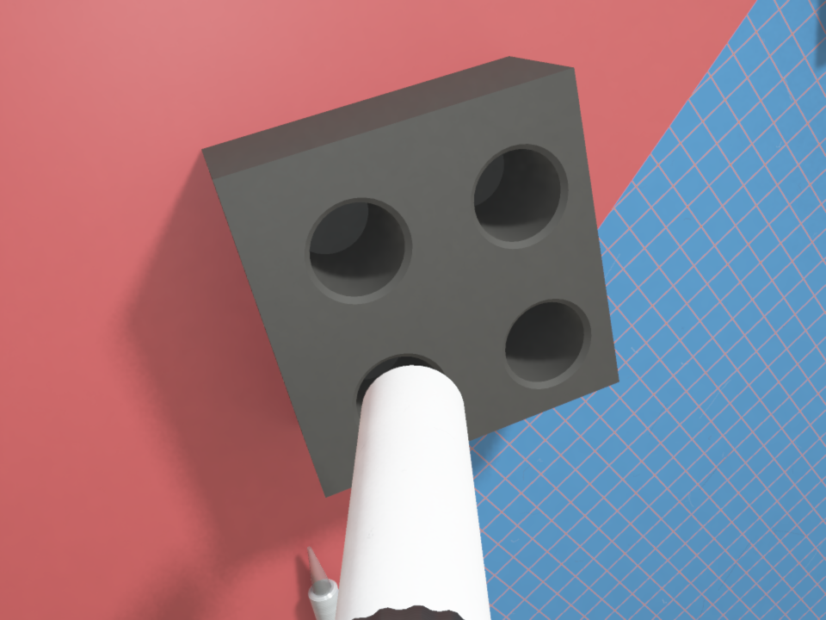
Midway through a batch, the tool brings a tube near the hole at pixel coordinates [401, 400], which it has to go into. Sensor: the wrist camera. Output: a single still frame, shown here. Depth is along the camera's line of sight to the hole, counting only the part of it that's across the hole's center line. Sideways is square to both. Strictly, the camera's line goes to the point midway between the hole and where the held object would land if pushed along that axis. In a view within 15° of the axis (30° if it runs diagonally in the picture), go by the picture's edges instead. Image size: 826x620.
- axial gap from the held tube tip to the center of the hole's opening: 36 mm
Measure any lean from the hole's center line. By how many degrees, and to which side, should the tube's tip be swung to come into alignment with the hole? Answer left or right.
15 degrees, left
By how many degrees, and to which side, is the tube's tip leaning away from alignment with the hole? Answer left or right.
15 degrees, right
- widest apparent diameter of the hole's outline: 90 px
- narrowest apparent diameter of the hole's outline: 76 px
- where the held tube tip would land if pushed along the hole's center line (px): (375, 353)
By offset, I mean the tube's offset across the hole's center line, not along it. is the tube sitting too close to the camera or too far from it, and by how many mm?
too close to the camera, 18 mm
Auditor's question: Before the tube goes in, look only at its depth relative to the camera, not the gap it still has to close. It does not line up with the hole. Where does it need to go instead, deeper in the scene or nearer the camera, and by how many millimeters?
Deeper in the scene, 18 mm
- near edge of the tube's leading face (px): (391, 373)
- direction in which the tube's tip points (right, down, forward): [0.00, -0.36, 0.93]
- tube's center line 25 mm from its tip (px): (413, 463)
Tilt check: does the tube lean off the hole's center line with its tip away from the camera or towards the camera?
away
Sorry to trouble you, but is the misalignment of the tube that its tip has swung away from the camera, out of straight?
Yes
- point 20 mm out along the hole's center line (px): (422, 432)
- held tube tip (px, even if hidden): (413, 410)
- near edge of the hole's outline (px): (380, 366)
